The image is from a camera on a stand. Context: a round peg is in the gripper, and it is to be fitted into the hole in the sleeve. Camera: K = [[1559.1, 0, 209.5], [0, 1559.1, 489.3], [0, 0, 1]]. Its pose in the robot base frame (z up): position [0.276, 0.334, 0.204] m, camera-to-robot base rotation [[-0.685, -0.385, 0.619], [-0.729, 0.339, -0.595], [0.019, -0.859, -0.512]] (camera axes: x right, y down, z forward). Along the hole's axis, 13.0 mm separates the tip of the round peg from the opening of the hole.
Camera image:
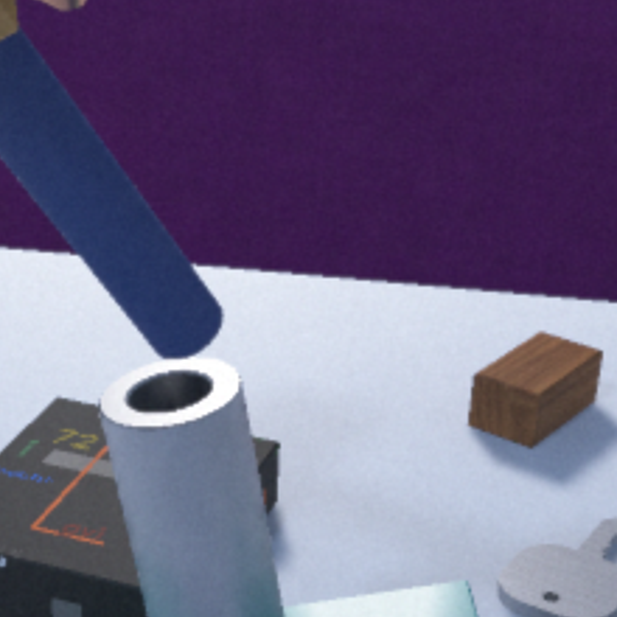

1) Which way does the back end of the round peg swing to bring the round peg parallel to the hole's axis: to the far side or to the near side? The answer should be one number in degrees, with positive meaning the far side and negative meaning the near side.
+18
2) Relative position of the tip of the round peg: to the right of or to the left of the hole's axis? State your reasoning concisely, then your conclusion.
Tip at [187, 328], hole at [169, 391]
Gap along the axis ≈ 13.0 mm
Pushed straight in, it lands at [202, 402]
Its miss has a component of 29.9 px right
Scale that way ≈ 6.22 px/mm
Offset = 29.9 / 6.22 = 4.8 mm
=> Right
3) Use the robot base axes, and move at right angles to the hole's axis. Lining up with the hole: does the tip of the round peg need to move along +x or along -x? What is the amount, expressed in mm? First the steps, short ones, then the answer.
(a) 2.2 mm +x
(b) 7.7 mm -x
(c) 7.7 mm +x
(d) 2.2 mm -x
Move right ≈ -4.8 mm, along [-0.59, -0.78, 0.19]
Move to the far side ≈ 6.1 mm, along [0.80, -0.61, -0.02]
x: -4.8 × -0.59 + 6.1 × 0.8 = 7.7 mm
=> c
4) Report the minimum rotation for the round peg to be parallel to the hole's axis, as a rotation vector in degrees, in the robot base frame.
[27, 2, -4]
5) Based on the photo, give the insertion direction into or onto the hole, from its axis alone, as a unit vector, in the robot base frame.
[-0.13, -0.14, -0.98]
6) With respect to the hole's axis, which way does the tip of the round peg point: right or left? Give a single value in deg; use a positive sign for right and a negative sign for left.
+20
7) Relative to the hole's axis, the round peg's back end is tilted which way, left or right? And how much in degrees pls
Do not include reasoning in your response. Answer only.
20° left
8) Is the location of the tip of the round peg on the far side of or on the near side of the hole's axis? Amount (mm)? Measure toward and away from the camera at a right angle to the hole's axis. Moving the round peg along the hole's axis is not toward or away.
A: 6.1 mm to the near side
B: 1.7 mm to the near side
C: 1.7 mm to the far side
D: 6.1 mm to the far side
A
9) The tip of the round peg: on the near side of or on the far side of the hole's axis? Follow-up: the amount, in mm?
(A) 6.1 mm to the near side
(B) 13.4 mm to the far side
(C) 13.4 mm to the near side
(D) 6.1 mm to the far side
A
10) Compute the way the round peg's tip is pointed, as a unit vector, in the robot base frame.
[-0.08, -0.57, -0.82]
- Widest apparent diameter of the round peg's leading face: 80 px
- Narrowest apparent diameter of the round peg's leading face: 51 px
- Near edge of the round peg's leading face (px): [197, 353]
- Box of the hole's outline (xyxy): [127, 370, 211, 412]
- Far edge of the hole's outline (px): [166, 372]
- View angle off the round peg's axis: 50°
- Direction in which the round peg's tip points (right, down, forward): [0.45, 0.54, 0.71]
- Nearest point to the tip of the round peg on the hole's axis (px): [154, 318]
